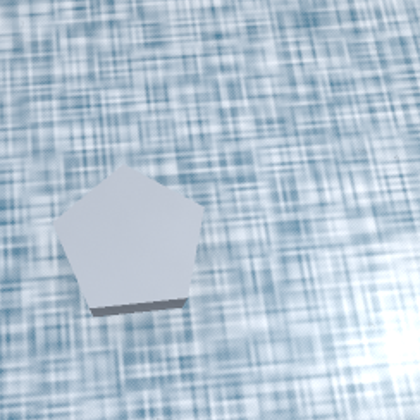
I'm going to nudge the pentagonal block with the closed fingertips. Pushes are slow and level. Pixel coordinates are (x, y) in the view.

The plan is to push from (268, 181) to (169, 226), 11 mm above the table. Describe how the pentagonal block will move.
It slides along with almost no turn.
